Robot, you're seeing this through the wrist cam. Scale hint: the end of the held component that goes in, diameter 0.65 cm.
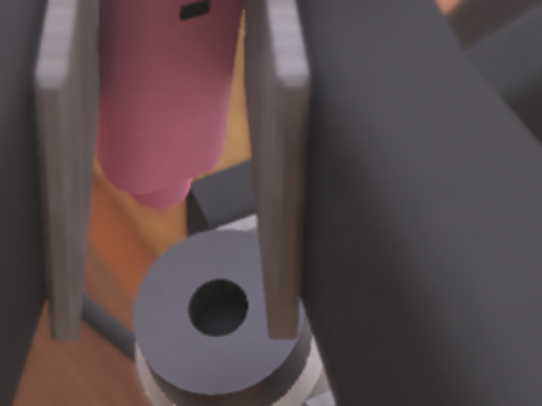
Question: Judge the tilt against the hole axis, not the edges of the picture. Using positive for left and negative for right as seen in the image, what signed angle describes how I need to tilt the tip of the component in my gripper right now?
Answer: -14°
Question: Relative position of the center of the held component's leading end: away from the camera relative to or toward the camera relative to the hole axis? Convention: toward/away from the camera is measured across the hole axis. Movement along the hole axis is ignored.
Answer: Toward
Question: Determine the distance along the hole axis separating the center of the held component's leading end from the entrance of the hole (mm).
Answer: 29 mm
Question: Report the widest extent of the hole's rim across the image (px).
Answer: 60 px
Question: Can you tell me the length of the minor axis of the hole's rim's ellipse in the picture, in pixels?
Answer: 54 px
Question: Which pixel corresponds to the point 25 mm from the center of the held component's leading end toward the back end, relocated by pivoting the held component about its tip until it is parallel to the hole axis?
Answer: (94, 13)
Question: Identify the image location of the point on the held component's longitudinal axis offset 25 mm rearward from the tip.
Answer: (171, 11)
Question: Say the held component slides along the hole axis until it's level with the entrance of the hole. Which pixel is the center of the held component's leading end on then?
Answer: (212, 327)
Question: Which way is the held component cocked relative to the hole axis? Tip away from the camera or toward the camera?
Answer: Away
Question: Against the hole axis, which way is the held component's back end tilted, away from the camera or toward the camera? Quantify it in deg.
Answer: Toward, 5°
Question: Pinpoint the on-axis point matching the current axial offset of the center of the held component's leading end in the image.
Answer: (165, 160)
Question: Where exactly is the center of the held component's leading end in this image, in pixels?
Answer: (157, 181)
